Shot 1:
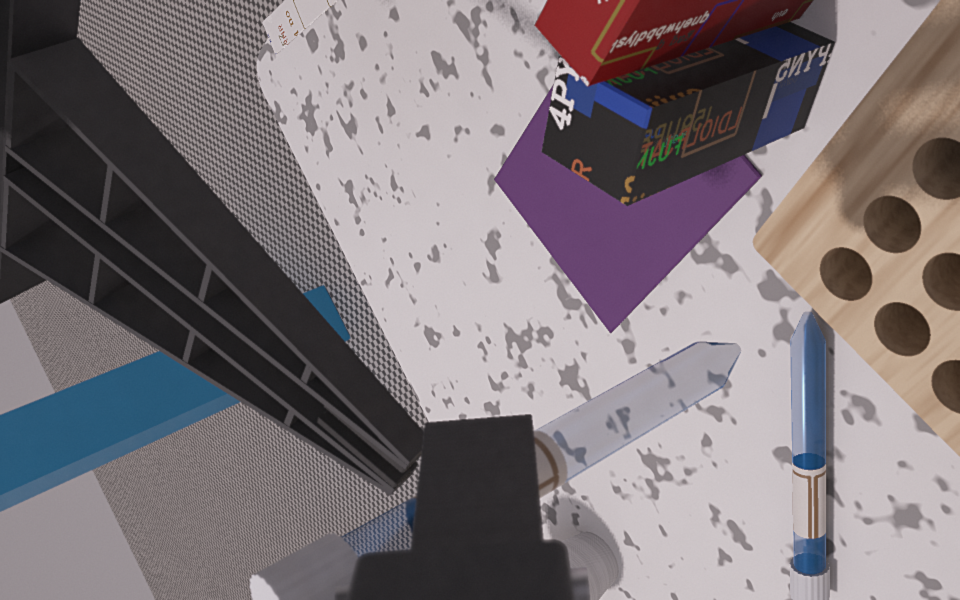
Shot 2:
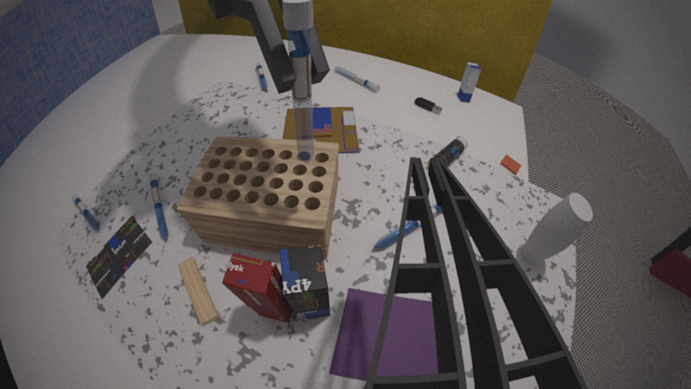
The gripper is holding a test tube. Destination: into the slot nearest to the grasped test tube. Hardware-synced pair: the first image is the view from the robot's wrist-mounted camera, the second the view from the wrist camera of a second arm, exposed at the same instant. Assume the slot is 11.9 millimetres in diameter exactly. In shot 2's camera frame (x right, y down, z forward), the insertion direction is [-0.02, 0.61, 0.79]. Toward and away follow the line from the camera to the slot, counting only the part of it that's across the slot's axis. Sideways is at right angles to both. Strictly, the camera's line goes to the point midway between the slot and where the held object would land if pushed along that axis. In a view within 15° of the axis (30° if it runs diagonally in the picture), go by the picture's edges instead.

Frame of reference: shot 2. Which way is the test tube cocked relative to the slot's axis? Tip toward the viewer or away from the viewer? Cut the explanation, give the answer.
Away

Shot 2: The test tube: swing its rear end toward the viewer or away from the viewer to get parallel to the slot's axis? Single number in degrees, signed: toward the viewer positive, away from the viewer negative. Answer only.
-2

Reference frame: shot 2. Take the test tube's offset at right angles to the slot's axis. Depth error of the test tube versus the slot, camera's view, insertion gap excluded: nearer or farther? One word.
farther

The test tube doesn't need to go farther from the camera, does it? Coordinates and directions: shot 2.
No, it doesn't.

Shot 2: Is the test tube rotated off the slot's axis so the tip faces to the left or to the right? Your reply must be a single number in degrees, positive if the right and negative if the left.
-1

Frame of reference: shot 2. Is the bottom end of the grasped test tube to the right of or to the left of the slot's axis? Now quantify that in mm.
0.6 mm left
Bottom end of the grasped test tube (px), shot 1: (735, 349)
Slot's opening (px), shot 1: (845, 274)
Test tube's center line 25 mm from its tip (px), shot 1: (643, 402)
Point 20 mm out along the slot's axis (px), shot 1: (792, 307)
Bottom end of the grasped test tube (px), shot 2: (306, 162)
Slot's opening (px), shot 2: (312, 203)
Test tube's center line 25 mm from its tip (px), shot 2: (304, 131)
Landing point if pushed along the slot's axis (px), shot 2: (311, 202)
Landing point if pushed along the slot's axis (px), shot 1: (852, 275)

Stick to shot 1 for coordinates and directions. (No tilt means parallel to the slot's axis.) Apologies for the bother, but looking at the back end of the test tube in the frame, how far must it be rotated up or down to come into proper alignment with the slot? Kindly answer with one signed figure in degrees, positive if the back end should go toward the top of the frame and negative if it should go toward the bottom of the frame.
-2°

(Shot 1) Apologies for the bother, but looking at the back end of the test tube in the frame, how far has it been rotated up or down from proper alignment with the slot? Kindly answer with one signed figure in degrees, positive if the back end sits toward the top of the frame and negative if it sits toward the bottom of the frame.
+2°
